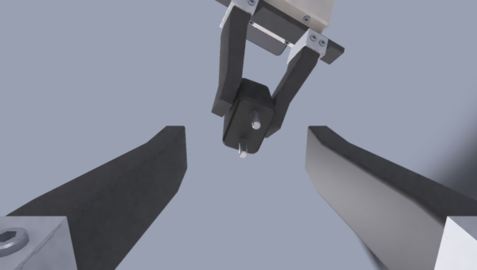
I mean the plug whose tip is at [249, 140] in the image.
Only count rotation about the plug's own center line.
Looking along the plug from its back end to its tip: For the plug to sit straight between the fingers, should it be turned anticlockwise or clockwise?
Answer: Anticlockwise
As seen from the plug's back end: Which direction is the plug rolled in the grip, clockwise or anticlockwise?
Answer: Clockwise
